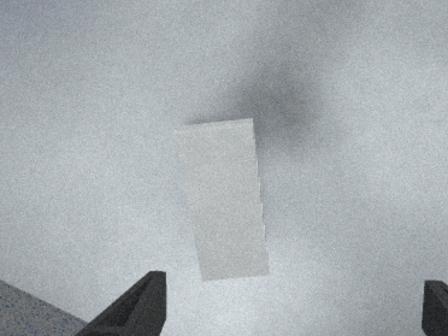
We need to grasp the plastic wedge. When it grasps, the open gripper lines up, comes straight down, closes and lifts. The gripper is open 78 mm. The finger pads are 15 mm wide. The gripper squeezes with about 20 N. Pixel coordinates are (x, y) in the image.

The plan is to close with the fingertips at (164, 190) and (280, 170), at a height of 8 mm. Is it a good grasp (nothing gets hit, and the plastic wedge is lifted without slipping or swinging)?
Yes.
